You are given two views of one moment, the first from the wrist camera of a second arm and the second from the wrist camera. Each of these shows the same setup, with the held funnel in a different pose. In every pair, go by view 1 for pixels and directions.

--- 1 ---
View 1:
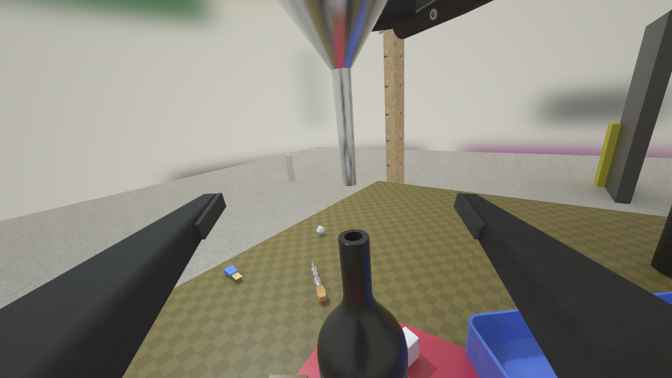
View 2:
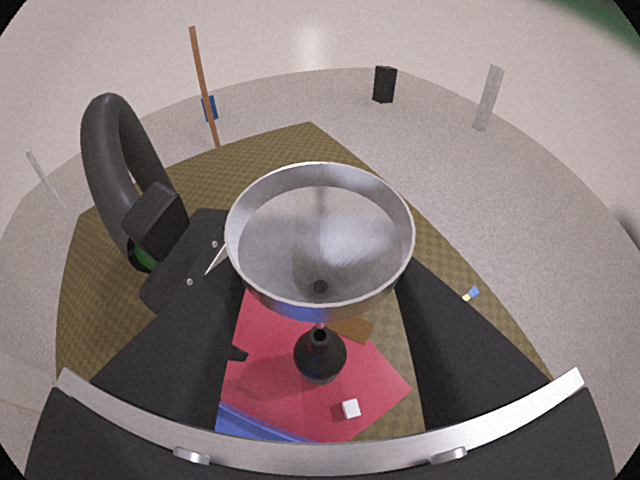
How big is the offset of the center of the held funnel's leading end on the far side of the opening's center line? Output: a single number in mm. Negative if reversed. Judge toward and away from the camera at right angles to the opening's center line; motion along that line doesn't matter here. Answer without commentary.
0.0

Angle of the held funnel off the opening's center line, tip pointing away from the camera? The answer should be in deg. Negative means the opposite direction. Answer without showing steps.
0
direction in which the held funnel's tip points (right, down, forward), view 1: [0.08, 0.95, 0.31]

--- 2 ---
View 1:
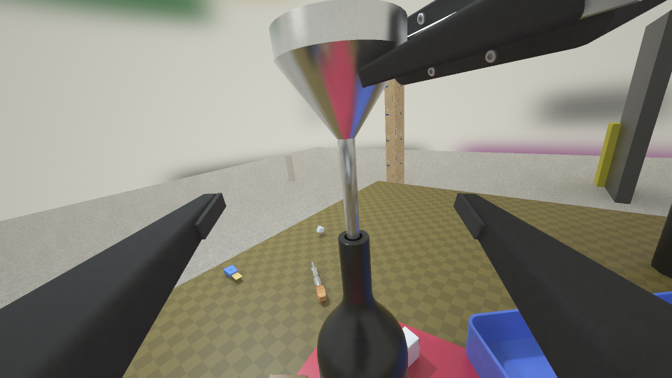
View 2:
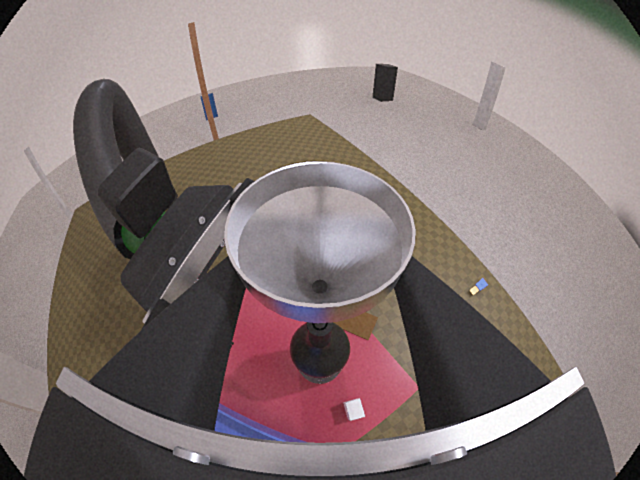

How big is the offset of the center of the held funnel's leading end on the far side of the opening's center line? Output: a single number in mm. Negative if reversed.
0.0

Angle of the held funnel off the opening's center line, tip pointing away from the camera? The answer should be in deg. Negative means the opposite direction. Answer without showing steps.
0
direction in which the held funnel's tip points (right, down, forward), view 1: [0.08, 0.95, 0.30]
